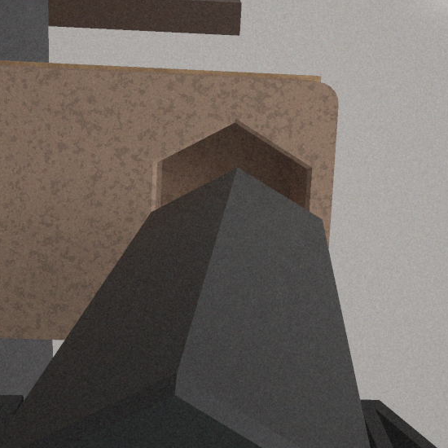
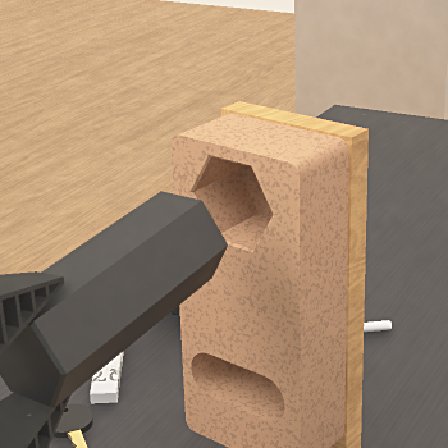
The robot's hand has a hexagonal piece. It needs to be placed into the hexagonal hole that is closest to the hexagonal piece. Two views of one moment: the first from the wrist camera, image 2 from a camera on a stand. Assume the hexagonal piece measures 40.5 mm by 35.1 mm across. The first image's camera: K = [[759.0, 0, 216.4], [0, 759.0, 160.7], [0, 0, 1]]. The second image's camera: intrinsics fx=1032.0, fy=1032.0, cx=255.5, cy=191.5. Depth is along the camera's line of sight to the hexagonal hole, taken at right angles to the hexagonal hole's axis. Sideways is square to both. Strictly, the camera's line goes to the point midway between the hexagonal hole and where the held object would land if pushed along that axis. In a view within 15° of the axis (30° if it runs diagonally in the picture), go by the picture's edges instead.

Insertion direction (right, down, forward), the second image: [0.61, -0.31, 0.73]
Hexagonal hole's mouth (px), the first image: [230, 209]
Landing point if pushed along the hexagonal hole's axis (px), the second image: [239, 206]
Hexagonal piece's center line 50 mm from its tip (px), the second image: [106, 295]
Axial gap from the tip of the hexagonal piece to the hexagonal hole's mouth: 33 mm

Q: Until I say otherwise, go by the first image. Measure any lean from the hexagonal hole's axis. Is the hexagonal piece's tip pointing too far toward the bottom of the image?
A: No

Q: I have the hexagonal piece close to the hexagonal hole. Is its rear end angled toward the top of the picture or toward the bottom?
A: Bottom
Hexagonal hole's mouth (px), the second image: [230, 203]
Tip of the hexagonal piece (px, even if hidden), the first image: [234, 261]
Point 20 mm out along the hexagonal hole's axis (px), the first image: [234, 226]
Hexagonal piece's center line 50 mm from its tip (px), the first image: [214, 369]
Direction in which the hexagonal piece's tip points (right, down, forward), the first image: [0.08, -0.18, 0.98]

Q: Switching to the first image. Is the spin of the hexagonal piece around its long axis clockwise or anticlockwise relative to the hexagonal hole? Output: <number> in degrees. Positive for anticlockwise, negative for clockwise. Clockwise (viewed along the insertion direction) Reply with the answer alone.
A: 1
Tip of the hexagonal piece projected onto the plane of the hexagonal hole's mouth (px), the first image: [228, 227]
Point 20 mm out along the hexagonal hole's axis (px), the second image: [200, 219]

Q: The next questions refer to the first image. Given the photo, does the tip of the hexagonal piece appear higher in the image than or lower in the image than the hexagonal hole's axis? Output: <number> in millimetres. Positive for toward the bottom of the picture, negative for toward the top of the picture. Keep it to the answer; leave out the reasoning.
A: 5

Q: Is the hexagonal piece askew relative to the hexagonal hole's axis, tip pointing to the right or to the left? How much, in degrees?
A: Right, 6°
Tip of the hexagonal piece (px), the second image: [188, 233]

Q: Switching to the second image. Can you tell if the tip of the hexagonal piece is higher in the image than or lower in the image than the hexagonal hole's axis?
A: Lower

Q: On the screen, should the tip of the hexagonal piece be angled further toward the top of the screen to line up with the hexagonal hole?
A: No

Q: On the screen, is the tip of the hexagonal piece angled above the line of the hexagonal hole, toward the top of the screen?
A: Yes
